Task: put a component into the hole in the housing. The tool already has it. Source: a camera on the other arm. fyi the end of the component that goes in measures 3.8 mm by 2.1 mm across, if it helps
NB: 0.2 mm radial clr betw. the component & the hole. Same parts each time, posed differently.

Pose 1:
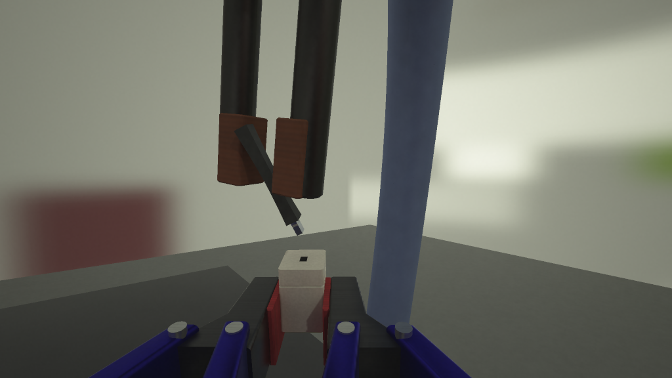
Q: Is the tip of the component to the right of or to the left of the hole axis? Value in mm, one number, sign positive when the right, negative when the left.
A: -0.7

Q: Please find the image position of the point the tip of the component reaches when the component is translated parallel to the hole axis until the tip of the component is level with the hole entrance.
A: (301, 265)

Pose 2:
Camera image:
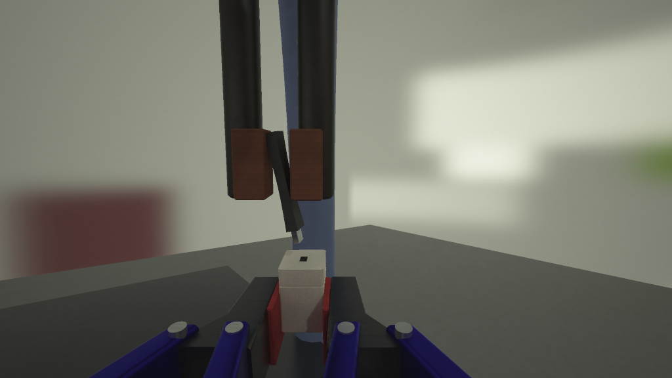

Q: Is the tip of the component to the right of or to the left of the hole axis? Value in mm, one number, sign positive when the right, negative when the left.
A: -1.6

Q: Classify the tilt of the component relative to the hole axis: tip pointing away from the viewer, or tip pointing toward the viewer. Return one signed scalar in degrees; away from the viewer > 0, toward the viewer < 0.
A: -2.1

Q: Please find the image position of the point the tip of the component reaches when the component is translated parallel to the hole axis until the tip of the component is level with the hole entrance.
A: (299, 260)

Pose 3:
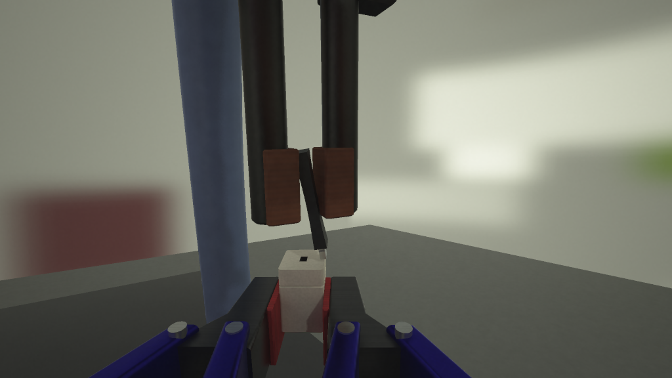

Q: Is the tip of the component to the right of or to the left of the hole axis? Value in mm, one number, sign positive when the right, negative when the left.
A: 7.2

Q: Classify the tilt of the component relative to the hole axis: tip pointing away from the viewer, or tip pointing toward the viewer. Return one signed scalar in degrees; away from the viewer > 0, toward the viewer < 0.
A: 7.3

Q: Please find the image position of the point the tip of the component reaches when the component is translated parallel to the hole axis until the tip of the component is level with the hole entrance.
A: (323, 260)

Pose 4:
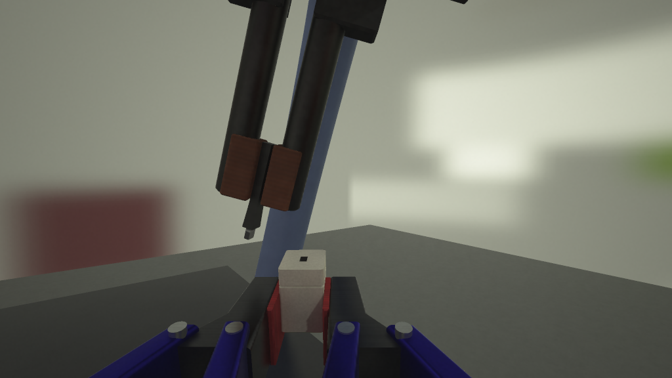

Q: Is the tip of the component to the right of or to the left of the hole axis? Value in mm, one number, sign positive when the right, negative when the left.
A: -19.9

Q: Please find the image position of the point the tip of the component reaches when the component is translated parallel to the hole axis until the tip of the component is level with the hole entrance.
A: (249, 247)

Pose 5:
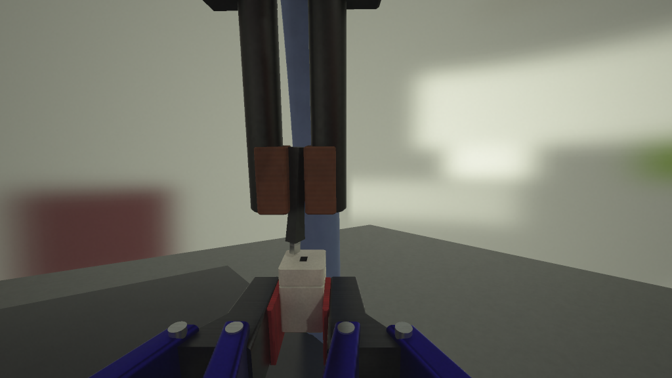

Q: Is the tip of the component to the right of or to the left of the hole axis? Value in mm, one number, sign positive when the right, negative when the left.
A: -3.1

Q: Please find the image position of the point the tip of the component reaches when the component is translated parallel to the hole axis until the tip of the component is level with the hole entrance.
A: (294, 256)

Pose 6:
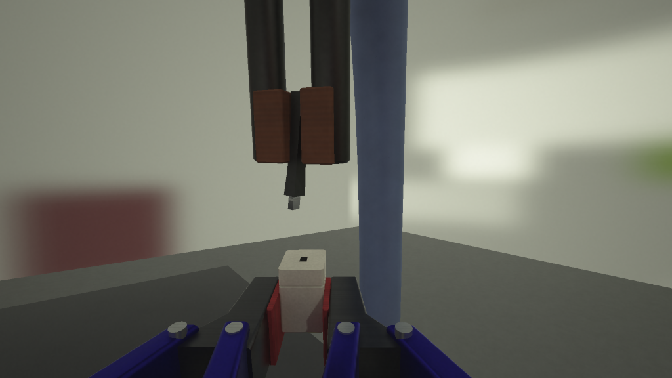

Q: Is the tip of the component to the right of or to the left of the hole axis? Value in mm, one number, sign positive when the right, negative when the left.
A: -2.9

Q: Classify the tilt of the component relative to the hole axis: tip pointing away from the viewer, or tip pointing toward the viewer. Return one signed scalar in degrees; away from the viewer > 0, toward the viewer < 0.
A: -1.0

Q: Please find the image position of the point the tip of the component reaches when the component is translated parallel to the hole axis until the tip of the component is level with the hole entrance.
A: (295, 261)

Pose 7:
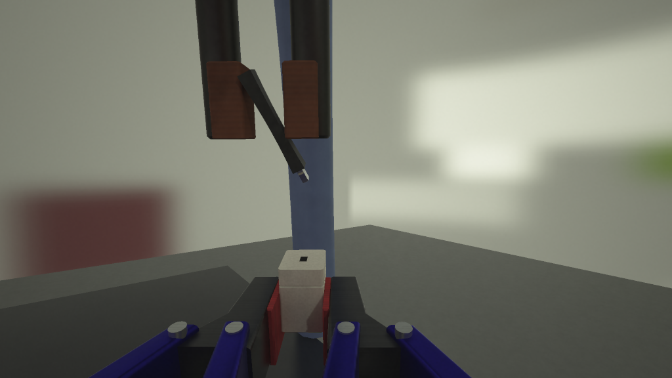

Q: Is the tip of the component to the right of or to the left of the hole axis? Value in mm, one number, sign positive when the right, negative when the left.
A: 1.6

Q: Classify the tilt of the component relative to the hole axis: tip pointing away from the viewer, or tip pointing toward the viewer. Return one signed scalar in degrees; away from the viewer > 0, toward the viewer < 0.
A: 10.3

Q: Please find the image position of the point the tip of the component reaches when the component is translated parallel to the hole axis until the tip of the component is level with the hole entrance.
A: (308, 257)

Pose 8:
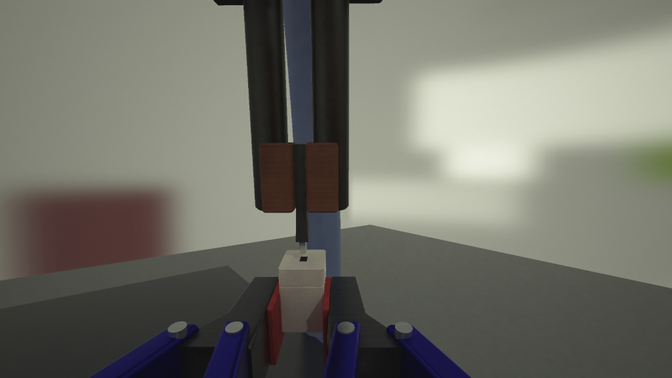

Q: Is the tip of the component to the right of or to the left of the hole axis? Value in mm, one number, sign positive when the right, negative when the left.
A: 0.0

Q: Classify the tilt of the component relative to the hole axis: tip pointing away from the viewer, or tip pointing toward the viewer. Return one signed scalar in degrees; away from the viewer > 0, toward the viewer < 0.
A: 0.0

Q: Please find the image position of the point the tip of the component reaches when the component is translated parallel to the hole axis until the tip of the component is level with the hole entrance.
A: (303, 258)
